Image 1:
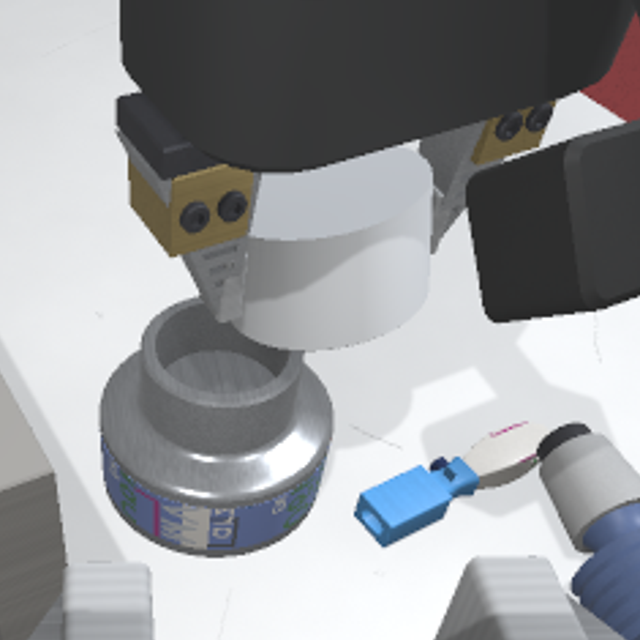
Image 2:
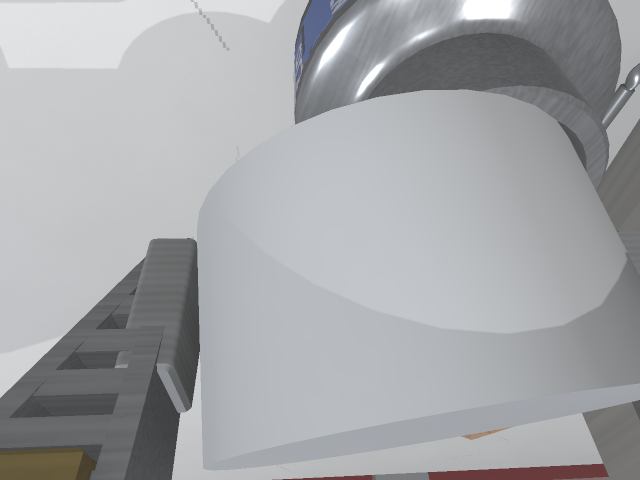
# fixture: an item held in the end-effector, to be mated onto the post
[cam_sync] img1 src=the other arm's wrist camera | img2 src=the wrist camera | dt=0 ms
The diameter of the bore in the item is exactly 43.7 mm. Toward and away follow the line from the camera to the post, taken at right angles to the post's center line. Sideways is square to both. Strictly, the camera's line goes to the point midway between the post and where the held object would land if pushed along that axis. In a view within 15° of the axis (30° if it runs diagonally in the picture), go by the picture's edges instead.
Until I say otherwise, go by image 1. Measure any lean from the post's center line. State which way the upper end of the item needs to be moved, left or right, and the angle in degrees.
Right, 13 degrees

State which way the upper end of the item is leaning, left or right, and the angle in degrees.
Left, 13 degrees

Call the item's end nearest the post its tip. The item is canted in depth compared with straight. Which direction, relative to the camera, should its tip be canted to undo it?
Away from the camera

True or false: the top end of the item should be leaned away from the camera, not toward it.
False
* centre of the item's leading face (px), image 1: x=325, y=295
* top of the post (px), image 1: x=222, y=345
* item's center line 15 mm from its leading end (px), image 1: x=322, y=236
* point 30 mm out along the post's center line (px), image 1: x=231, y=243
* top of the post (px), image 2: x=481, y=197
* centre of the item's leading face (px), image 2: x=380, y=223
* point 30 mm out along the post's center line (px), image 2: x=544, y=351
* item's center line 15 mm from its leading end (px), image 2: x=406, y=331
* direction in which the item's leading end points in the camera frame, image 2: [-0.15, -0.88, 0.46]
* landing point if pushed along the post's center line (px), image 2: x=367, y=149
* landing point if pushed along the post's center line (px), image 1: x=315, y=346

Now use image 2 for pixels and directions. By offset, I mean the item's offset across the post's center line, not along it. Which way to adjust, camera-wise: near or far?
Far.
